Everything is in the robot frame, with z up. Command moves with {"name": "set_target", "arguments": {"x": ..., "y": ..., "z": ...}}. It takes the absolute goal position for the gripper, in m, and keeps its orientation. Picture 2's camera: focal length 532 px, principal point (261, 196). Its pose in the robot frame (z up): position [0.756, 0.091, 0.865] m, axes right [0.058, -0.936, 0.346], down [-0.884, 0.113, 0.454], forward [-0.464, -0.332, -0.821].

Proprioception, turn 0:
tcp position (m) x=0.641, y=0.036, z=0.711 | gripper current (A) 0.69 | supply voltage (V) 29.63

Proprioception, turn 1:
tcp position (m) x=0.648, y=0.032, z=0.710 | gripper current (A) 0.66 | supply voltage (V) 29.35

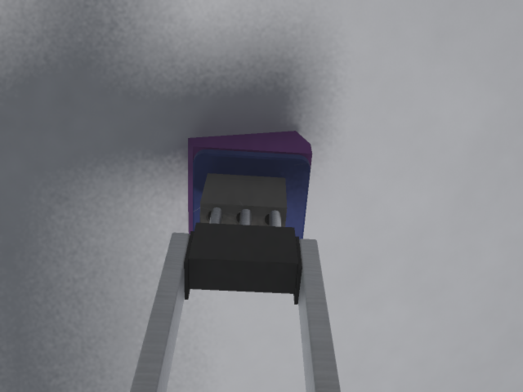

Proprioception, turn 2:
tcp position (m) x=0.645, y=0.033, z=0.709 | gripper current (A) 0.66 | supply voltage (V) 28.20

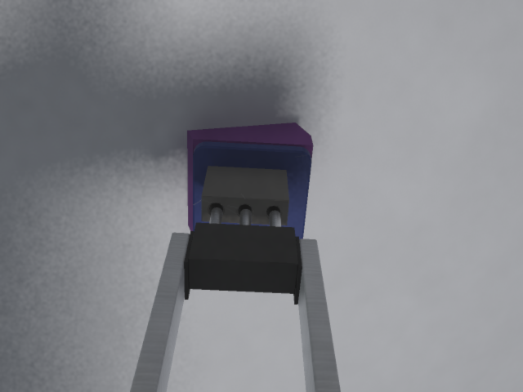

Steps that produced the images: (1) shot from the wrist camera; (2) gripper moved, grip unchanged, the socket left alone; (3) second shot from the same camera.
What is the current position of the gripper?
x=0.645, y=0.033, z=0.709
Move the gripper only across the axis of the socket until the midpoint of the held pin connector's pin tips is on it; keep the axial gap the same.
{"name": "set_target", "arguments": {"x": 0.645, "y": 0.033, "z": 0.709}}
